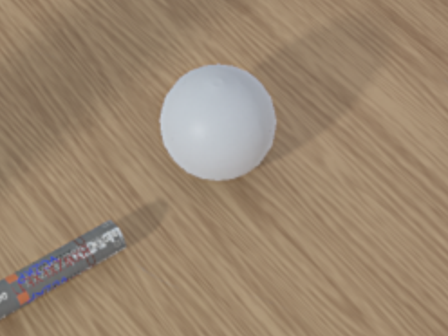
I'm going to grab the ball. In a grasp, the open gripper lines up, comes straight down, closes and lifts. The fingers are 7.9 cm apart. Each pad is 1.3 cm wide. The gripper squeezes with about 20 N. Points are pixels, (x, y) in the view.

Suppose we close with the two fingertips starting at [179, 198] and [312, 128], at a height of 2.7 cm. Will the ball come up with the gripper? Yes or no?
No
